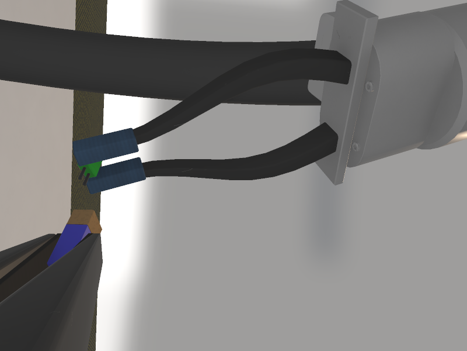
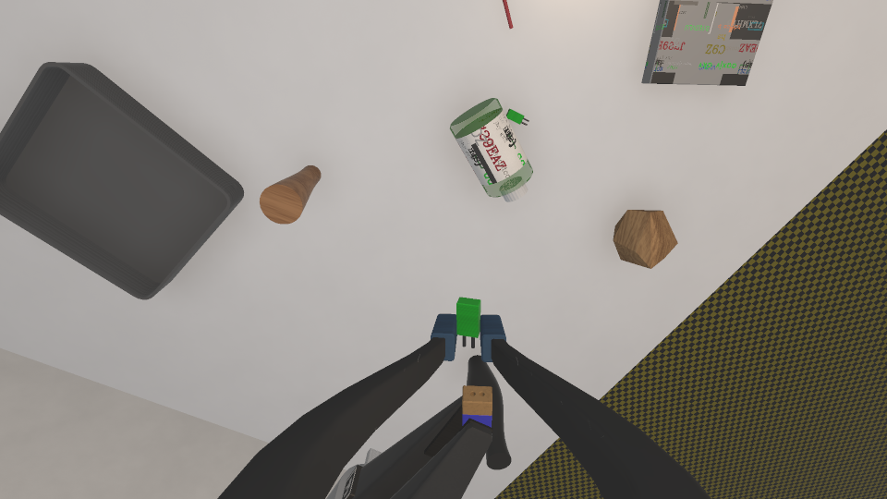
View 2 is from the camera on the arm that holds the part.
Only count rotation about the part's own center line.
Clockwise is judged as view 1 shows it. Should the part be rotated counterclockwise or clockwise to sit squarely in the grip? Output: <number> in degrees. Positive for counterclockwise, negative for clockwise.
-12
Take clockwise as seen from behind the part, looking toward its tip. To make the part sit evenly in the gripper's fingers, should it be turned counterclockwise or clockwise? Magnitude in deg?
Counterclockwise, 12 degrees
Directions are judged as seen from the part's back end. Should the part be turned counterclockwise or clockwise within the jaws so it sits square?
Counterclockwise
